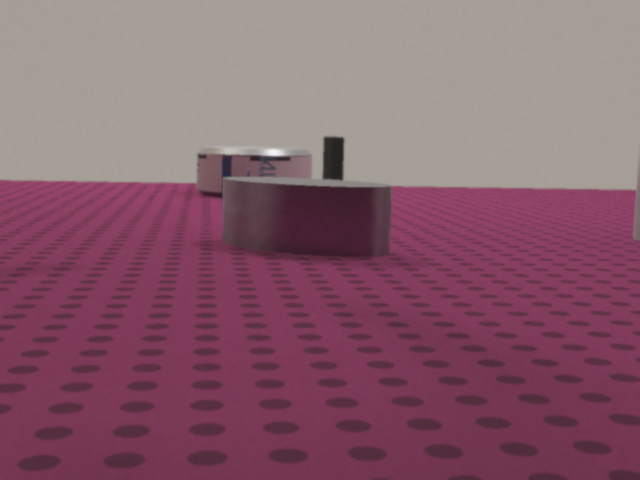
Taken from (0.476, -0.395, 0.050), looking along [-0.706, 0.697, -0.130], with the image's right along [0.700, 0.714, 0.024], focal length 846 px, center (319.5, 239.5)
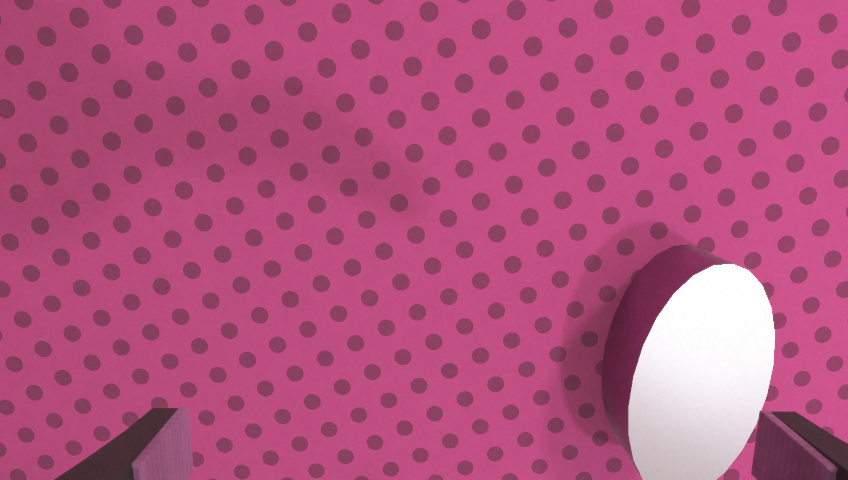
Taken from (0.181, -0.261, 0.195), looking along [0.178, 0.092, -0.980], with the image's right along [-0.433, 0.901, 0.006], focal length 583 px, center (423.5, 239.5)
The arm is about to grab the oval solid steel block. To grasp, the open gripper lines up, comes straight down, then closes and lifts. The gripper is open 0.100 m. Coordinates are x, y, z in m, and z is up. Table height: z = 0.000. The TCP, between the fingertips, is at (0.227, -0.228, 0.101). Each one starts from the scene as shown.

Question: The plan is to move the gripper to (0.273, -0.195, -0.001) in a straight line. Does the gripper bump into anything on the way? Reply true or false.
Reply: true

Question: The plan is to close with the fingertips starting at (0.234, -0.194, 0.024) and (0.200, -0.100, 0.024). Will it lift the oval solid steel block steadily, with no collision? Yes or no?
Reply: Yes

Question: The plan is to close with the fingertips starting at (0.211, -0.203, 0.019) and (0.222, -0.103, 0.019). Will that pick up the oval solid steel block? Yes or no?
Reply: Yes

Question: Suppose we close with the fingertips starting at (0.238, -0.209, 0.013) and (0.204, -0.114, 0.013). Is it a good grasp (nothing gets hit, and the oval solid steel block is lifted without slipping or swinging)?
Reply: Yes.

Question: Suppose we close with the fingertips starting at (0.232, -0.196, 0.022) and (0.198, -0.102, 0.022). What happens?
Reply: It's held firmly, and lifts cleanly.

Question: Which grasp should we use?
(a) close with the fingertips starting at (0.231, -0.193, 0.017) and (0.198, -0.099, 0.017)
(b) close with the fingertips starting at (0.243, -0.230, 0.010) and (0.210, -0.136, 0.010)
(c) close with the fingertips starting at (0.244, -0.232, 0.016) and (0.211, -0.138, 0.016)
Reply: (a)

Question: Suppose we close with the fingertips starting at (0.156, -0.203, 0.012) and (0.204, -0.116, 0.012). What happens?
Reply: A finger catches its edge, and pushes it aside.

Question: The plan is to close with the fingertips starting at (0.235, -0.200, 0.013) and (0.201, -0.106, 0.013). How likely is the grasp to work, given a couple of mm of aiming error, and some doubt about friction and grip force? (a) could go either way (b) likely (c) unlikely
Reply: b
